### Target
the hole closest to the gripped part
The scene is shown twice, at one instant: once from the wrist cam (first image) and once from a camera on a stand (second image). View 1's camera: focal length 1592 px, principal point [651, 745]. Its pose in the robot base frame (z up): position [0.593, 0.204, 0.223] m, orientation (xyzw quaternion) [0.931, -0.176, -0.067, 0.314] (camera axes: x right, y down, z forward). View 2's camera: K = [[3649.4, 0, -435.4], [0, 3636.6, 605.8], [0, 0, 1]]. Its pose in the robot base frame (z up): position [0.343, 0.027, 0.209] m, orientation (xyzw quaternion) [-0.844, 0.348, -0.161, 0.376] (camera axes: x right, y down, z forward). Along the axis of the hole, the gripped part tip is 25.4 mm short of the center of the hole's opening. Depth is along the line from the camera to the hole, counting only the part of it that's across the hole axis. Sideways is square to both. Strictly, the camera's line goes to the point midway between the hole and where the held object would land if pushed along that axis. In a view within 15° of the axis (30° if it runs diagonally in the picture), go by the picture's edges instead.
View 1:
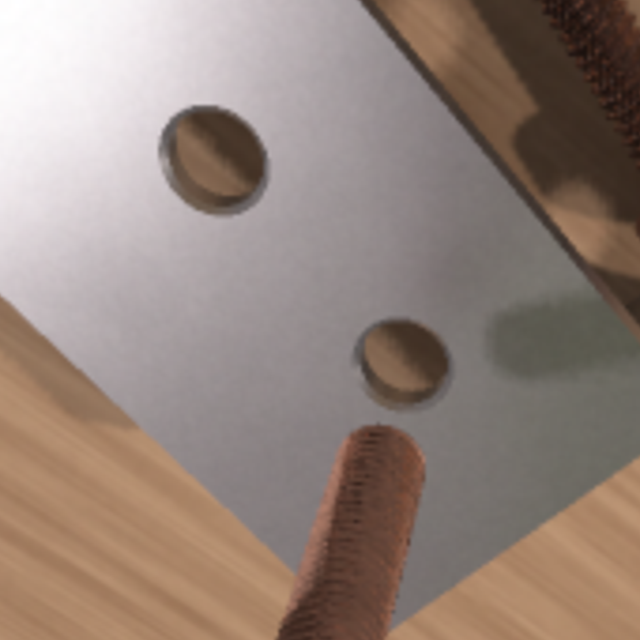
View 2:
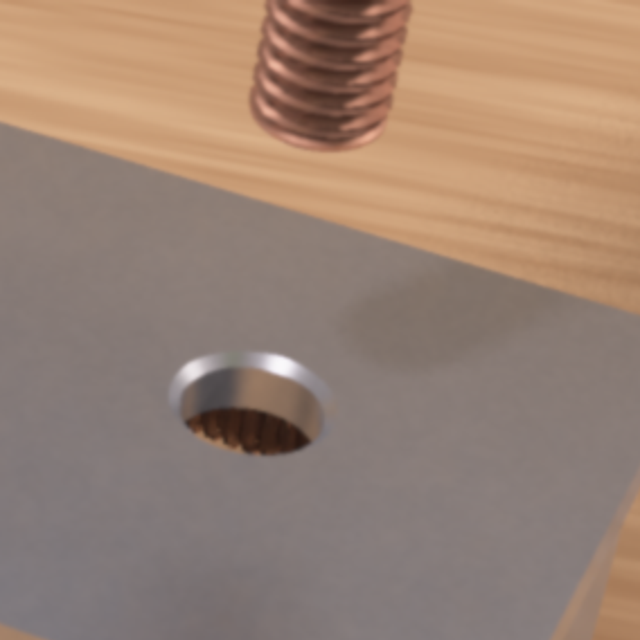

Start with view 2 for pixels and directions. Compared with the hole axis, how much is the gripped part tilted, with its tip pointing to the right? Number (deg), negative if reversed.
-0.7
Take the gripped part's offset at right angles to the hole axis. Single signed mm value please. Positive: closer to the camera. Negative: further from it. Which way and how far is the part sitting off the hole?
-0.7
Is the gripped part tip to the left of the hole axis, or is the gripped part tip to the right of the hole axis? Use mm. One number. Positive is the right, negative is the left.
1.0
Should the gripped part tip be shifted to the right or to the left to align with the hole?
left
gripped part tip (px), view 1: [382, 462]
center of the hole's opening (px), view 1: [403, 366]
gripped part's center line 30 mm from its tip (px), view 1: [340, 609]
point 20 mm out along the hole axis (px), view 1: [378, 440]
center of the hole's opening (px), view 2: [253, 402]
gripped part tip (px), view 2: [317, 116]
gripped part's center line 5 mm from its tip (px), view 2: [328, 56]
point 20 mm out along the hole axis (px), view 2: [291, 183]
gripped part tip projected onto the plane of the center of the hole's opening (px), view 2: [267, 399]
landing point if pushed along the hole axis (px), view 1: [412, 366]
